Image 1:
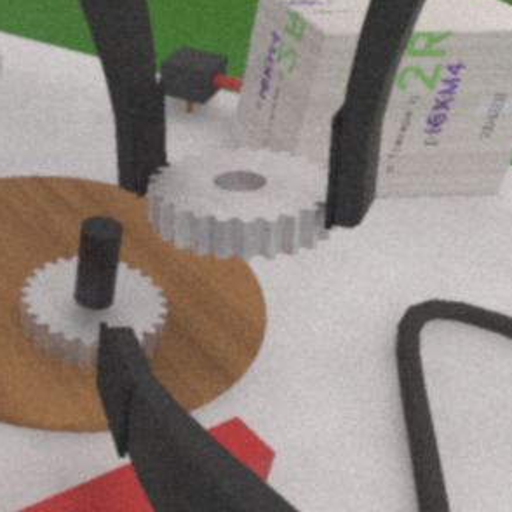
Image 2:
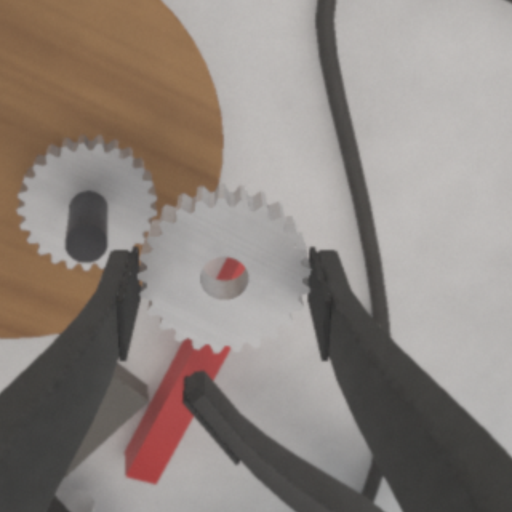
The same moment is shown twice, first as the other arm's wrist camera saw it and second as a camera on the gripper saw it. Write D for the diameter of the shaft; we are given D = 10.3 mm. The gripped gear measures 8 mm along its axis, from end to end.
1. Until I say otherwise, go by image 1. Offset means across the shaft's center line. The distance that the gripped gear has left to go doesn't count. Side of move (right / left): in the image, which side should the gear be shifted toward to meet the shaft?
Left
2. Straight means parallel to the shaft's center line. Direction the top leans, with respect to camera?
Away from the camera.
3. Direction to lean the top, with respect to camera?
Toward the camera.
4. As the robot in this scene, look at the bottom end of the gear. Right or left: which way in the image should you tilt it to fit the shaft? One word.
left
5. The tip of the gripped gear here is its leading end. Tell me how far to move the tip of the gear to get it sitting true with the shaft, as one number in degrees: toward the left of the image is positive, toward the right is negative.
10°
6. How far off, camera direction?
10.0 mm too close to the camera.
